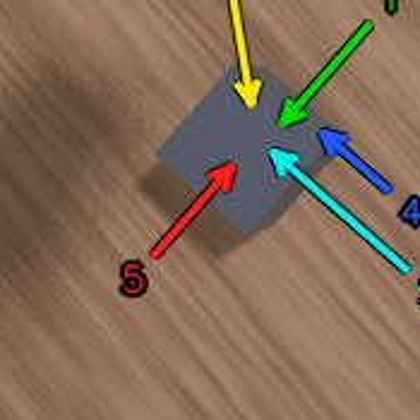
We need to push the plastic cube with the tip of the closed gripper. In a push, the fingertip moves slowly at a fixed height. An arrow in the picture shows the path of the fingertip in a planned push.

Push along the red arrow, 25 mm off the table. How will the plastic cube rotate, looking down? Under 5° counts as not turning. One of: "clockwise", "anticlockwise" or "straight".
straight
